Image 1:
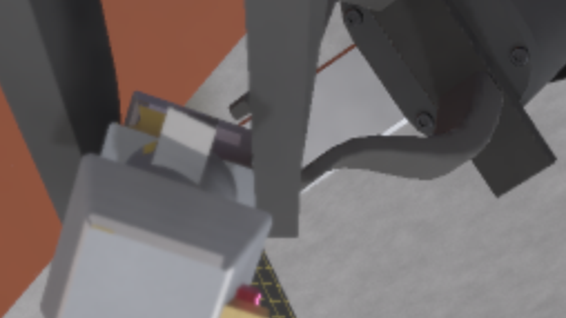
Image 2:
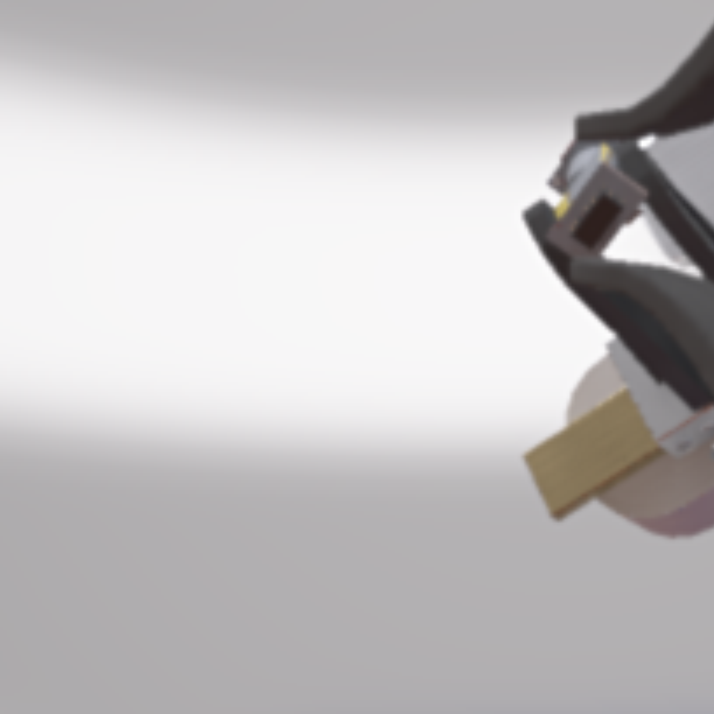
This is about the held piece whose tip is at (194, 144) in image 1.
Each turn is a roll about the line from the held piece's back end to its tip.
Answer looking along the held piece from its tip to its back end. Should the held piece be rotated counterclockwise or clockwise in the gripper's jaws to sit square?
clockwise
